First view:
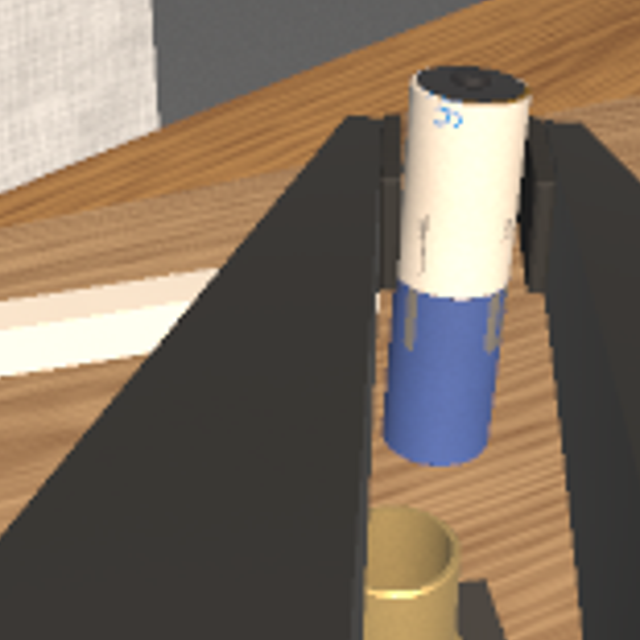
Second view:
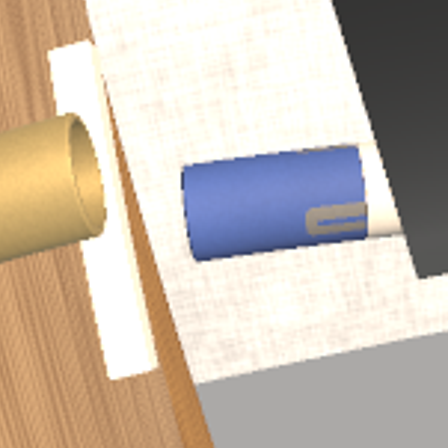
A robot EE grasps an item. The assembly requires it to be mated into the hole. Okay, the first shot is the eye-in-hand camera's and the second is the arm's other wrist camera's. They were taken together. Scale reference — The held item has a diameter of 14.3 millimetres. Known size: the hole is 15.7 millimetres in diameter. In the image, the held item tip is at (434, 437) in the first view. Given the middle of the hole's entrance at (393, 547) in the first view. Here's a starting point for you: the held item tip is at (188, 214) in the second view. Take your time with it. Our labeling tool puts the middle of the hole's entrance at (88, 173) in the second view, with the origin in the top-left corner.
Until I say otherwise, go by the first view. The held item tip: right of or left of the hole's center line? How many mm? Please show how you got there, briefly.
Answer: Tip at (434, 437), hole at (393, 547)
Gap along the axis ≈ 11.9 mm
Pushed straight in, it lands at (431, 502)
Its miss has a component of 35.4 px right
Scale that way ≈ 7.33 px/mm
Offset = 35.4 / 7.33 = 4.8 mm
Answer: Right, 4.8 mm
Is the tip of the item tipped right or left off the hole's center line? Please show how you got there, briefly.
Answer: Tip at (434, 437)
50 mm back along its center line: (470, 82)
If it were straight, that would be at (450, 92)
The difference has a component of 21.1 px right
At about 8.61 px/mm, that's 21.1 / 8.61 = 2.5 mm
Its back end leans asin(2.5 / 50) = 3° that way, so its tip points left
Answer: Left
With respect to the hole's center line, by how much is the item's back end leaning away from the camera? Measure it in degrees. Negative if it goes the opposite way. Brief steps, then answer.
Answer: If it were straight, the item would be seen about 51° from end-on
It's seen about 56° from end-on
Its back end leans 56 - 51 = 5° away from the camera, so its tip points towards the camera
Answer: +5
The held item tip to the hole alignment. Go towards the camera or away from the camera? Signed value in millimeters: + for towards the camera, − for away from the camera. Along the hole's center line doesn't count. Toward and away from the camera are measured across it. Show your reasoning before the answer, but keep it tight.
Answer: The first view: tip at (434, 437), hole at (393, 547)
The second view: tip at (188, 214), hole at (88, 173)
Let g be the gap along the axis, d the offset away from the first view's camera, and s the offset to the right in the first view
s ≈ 4.8 mm
In the first view it looks 15.1 mm out along the axis: 0.72 g + 0.69 d - 0.01 s = 15.1
In the second view it looks 12.7 mm out along the axis: 0.98 g + 0.18 d - 0.12 s = 12.7
Solving: g = 11.8 mm, d = 9.7 mm
Answer: +9.7
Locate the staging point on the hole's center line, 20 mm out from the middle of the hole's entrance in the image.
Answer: (397, 432)
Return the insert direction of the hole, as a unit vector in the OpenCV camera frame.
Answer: [-0.01, 0.91, 0.42]
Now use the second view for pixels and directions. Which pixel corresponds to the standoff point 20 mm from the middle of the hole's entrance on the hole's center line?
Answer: (227, 139)
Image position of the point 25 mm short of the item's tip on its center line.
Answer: (359, 191)
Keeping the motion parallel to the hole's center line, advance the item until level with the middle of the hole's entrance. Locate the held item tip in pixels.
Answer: (110, 233)
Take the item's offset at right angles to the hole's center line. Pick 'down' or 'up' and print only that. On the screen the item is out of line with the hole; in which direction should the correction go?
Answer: up
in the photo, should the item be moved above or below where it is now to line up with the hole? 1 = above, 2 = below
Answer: 1
